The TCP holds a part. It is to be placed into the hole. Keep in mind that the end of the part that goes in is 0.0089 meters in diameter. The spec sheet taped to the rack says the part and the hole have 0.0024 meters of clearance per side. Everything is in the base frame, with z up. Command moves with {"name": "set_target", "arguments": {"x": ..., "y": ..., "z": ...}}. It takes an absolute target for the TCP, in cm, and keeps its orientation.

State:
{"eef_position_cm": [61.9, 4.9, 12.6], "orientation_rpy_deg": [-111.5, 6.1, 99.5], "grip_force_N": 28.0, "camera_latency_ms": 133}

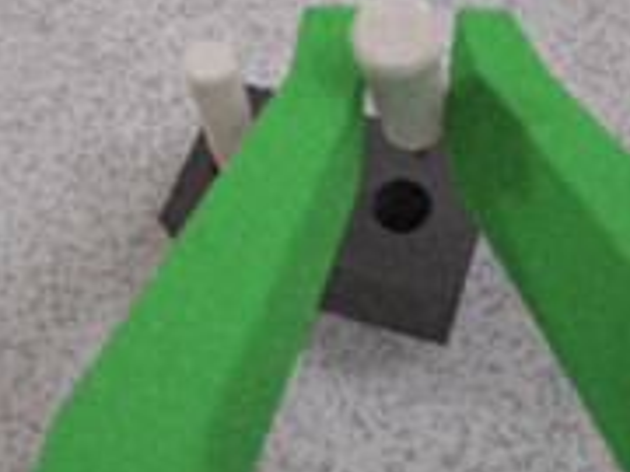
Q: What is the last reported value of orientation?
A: [-111.5, 6.1, 99.5]
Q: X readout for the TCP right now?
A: 61.9 cm
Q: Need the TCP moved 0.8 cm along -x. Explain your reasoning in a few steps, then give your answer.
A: Now at [61.9, 4.9, 12.6]
Move by [-0.8, 0.0, 0.0]
x: 61.9 - 0.8 = 61.1
y: 4.9 + 0.0 = 4.9
z: 12.6 + 0.0 = 12.6
=> {"name": "set_target", "arguments": {"x": 61.1, "y": 4.9, "z": 12.6}}
